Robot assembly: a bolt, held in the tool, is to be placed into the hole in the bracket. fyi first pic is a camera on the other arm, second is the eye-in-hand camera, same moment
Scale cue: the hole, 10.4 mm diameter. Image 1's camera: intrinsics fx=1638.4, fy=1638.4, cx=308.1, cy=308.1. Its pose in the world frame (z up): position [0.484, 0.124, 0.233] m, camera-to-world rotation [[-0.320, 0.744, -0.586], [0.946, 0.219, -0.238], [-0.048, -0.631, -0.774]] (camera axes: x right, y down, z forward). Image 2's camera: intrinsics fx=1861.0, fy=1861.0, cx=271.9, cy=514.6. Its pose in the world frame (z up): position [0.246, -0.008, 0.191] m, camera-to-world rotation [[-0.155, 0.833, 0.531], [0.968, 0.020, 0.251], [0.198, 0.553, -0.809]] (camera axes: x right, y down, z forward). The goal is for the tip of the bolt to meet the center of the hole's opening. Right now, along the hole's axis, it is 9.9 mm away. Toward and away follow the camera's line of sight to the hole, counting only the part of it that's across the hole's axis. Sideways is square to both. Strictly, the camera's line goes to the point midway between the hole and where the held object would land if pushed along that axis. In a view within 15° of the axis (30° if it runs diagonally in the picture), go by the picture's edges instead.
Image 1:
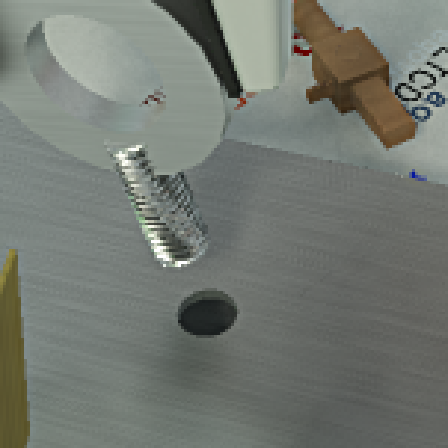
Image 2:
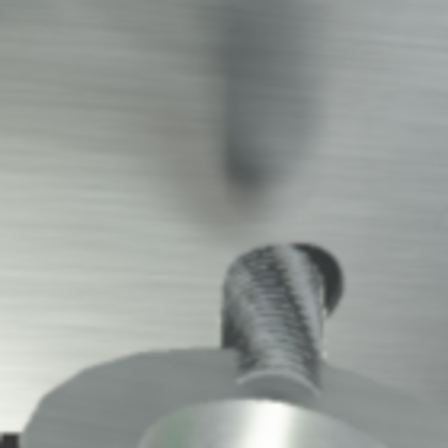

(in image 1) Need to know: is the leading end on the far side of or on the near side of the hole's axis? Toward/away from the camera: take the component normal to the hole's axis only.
Far side
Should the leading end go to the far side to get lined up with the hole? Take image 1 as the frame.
No
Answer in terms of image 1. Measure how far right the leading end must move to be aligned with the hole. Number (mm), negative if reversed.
2.5
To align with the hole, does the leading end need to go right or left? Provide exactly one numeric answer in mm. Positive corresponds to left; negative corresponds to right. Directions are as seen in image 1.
-2.5
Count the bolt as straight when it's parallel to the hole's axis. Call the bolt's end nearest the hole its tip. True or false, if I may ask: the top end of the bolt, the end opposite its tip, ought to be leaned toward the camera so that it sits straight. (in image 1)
True
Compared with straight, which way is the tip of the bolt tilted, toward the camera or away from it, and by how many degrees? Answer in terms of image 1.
Toward the camera, 5.3°
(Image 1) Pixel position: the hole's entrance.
(207, 312)
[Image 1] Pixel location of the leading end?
(182, 246)
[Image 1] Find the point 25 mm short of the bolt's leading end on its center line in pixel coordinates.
(134, 135)
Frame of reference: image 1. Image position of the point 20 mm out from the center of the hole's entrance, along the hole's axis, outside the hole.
(195, 233)
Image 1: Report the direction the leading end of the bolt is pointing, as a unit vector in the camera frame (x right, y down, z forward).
[0.24, 0.66, 0.71]
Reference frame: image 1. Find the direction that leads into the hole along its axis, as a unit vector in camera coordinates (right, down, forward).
[0.05, 0.63, 0.77]
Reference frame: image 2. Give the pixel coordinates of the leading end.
(272, 287)
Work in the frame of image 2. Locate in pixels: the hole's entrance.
(296, 288)
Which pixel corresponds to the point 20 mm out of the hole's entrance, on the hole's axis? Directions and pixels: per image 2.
(339, 383)
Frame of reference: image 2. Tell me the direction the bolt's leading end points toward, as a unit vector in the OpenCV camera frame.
[0.00, -0.54, 0.84]
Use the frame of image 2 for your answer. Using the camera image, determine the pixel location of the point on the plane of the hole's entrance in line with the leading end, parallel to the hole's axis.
(253, 243)
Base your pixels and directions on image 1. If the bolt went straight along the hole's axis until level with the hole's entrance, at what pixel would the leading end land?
(188, 284)
